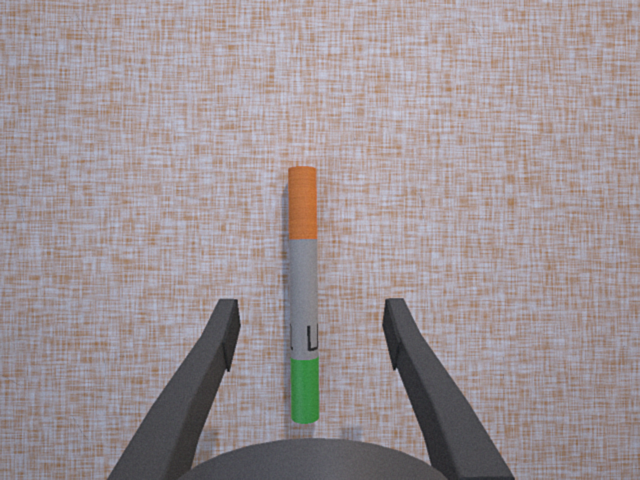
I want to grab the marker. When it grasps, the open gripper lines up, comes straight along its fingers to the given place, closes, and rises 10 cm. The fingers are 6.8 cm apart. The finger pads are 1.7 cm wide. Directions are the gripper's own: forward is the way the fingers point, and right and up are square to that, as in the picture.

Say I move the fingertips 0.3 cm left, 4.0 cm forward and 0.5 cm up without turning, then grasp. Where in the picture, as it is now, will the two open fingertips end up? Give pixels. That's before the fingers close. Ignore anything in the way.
[245, 258] and [366, 258]

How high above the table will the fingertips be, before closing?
0.9 cm

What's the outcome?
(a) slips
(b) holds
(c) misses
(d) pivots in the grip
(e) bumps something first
b

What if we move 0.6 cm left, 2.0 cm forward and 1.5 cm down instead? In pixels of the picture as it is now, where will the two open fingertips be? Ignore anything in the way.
[237, 308] and [363, 308]

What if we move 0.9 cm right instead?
[258, 312] and [402, 311]

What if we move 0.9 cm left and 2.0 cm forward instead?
[228, 287] and [359, 286]

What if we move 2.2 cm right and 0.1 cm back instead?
[285, 313] and [429, 312]

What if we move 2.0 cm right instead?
[281, 312] and [424, 311]
